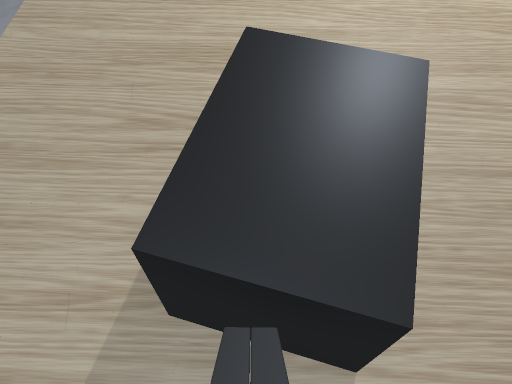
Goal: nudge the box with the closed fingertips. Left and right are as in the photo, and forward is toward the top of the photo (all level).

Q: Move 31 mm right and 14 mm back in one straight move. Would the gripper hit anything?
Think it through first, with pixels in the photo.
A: Path of the gripper's tip: [250, 339] to [343, 382]
Height above the table: 77 mm to 77 mm
Nothing is in the way.
Answer: No.
